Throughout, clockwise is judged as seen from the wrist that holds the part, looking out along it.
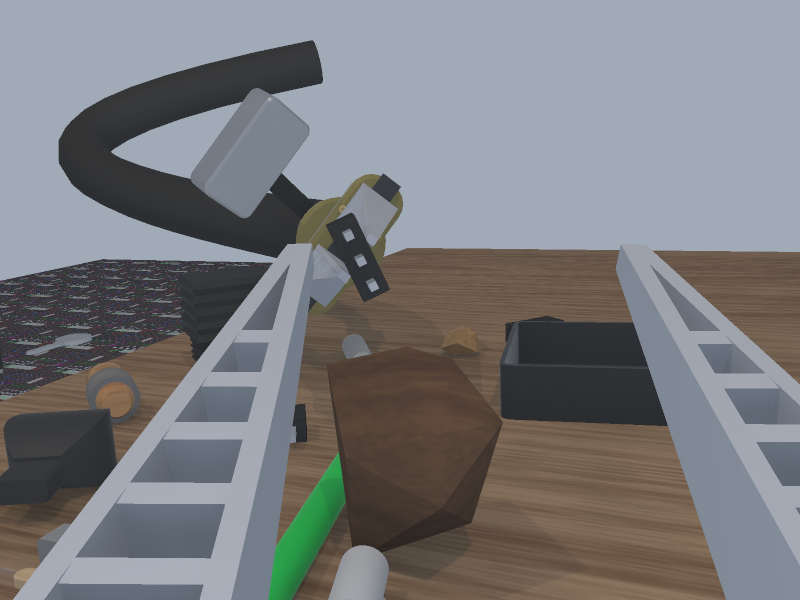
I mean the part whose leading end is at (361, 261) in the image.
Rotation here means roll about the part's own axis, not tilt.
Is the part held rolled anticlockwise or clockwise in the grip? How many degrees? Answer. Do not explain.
27.5° anticlockwise
